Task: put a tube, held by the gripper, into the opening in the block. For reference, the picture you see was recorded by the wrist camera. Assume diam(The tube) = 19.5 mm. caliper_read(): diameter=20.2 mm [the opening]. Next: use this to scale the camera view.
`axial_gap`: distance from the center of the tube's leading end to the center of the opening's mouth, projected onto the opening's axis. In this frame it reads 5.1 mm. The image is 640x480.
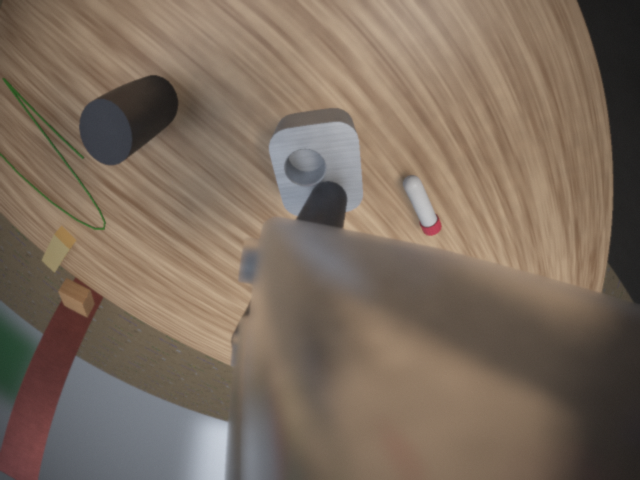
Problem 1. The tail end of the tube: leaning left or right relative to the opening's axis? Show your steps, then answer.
Leading end at [328, 199]
20 mm back along its center line: [324, 212]
If it were straight, that would be at [329, 223]
The difference has a component of 5.9 px left
At about 2.19 px/mm, that's 5.9 / 2.19 = 2.7 mm
Its tail end leans asin(2.7 / 20) = 8° that way, so its leading end points right
=> Left
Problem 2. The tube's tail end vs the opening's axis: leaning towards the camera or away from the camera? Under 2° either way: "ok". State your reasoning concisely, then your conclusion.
If it were straight, the tube would be seen about 33° from end-on
It's seen about 19° from end-on
Its tail end leans 33 - 19 = 14° towards the camera, so its leading end points away from the camera
=> Towards
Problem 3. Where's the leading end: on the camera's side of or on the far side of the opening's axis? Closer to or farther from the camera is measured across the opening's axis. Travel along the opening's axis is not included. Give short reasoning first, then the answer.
Leading end at [328, 199], opening at [305, 168]
Gap along the axis ≈ 5.1 mm
Pushed straight in, it lands at [328, 194]
Its miss has a component of 25.2 px away from the camera
Scale that way ≈ 1.67 px/mm
Offset = 25.2 / 1.67 = 15.1 mm
=> Far side
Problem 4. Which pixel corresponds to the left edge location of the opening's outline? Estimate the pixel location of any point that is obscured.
[285, 167]
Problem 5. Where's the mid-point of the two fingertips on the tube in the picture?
[294, 301]
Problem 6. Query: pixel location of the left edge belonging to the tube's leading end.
[310, 197]
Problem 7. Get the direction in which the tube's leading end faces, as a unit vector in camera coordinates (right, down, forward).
[0.13, -0.44, 0.89]
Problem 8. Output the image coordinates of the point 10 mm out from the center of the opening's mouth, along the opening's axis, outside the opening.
[304, 177]
